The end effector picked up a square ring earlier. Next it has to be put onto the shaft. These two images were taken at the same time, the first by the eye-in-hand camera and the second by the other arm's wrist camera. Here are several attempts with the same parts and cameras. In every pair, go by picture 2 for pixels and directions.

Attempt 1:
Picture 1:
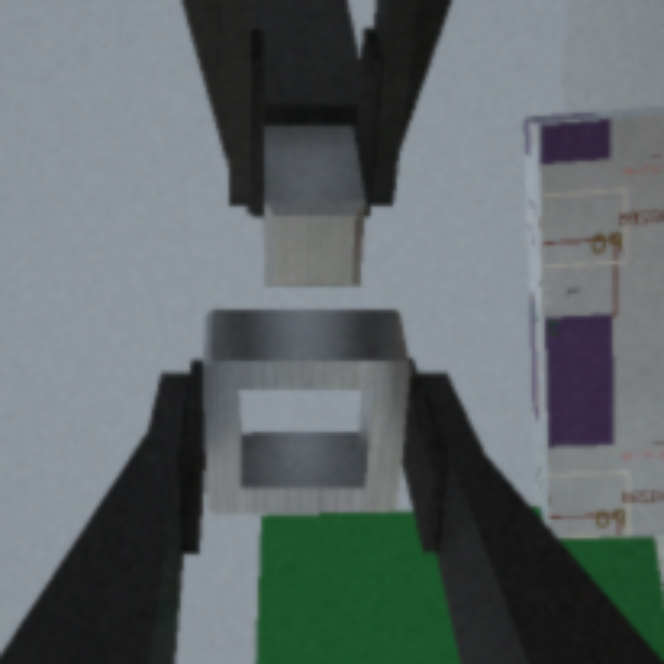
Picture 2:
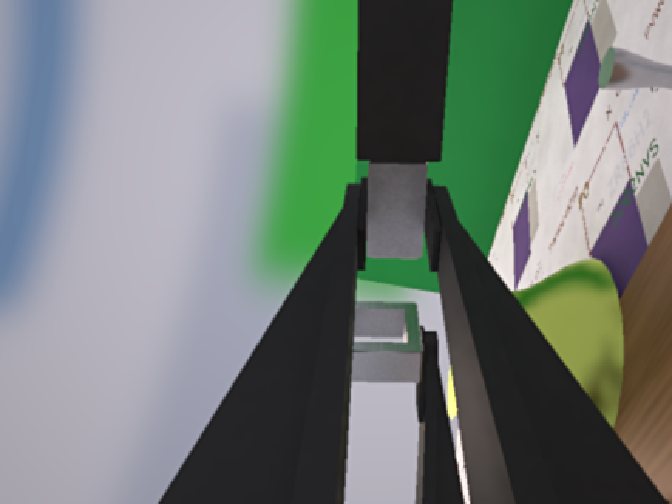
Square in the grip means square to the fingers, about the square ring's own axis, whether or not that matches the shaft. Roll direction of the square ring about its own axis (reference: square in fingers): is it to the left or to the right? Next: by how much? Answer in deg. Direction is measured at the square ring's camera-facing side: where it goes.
0°

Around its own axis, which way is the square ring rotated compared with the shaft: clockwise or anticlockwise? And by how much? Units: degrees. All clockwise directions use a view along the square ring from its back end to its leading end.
0°

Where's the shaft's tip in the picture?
(393, 247)

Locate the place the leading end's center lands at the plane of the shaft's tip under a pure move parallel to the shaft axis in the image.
(382, 241)

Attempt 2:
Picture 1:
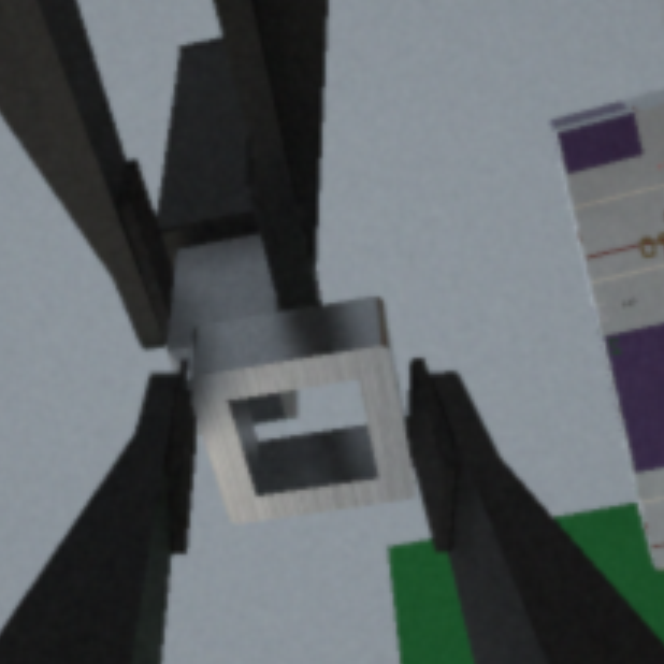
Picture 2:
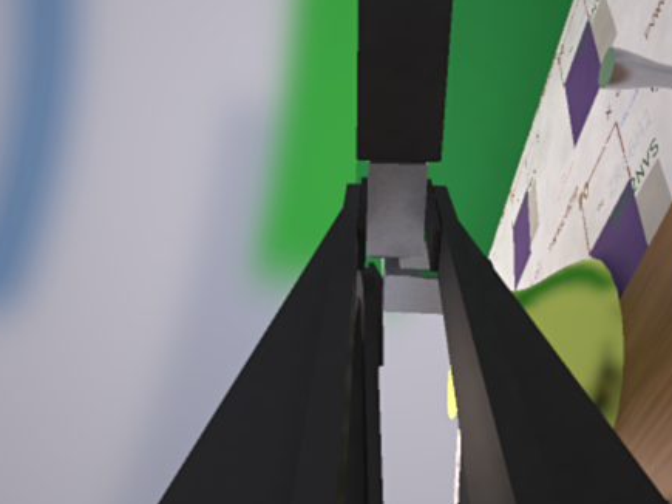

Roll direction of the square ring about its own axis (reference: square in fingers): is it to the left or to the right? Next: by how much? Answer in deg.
12° left

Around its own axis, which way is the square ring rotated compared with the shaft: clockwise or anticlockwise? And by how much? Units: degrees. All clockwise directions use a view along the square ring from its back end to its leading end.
0°

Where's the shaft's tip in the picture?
(393, 247)

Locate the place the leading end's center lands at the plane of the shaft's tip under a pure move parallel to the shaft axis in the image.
(427, 248)

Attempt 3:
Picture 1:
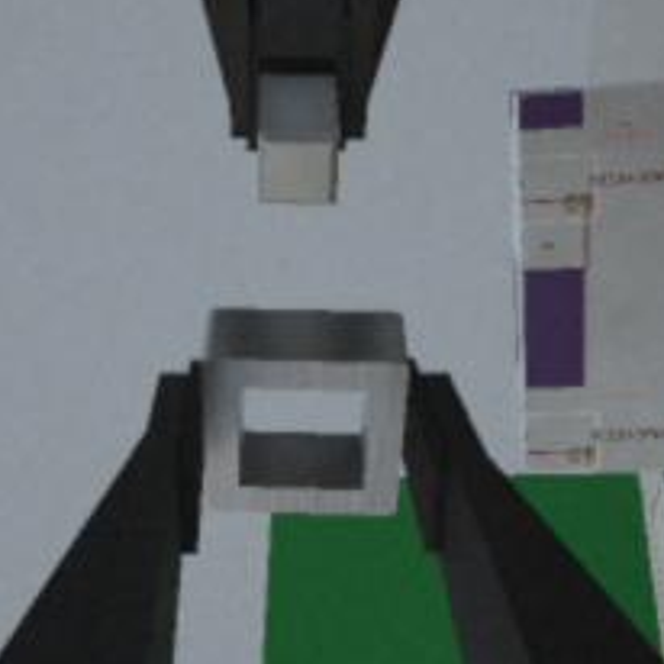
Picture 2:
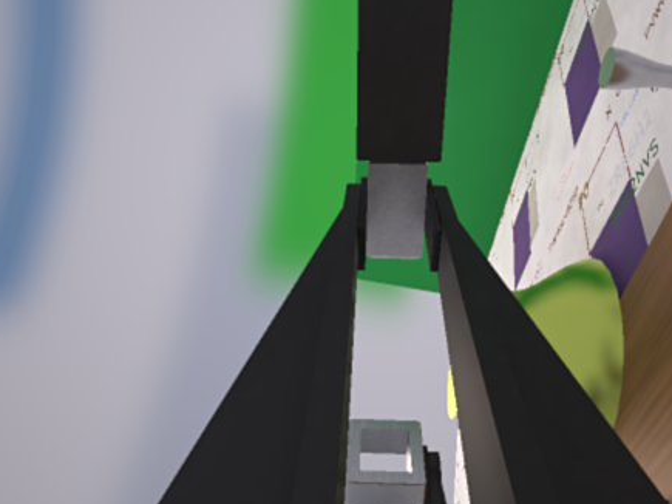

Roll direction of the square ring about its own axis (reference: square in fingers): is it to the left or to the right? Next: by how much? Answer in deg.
0°

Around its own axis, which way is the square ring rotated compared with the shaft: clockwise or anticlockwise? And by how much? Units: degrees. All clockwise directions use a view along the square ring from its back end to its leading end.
0°

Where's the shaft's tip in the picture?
(393, 247)

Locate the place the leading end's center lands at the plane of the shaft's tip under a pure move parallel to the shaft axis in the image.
(393, 256)

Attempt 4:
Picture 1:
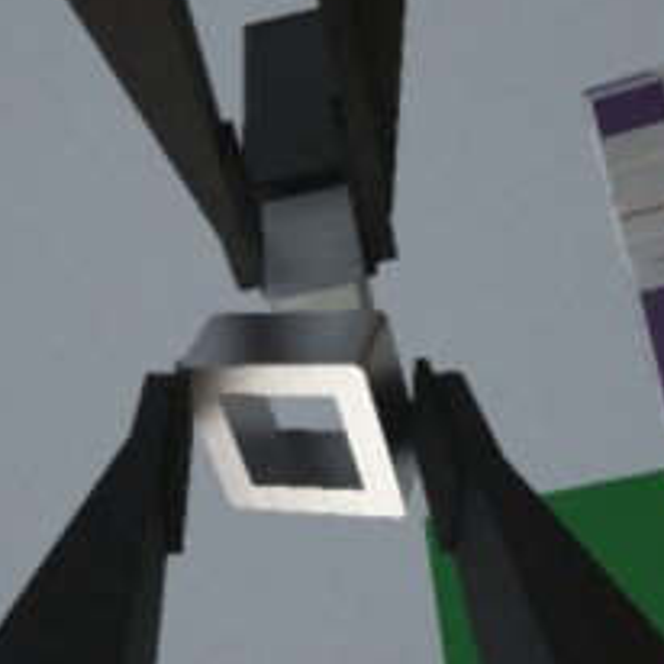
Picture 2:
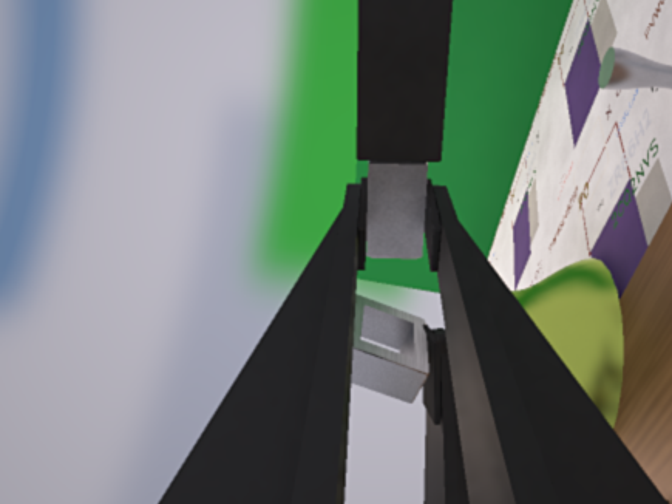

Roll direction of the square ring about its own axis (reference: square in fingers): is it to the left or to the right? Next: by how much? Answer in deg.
17° left

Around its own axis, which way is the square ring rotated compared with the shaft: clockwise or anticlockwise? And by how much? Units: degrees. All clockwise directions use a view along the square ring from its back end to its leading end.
2° anticlockwise

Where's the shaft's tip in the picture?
(393, 247)

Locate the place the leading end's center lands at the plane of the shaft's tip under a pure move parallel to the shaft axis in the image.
(391, 259)
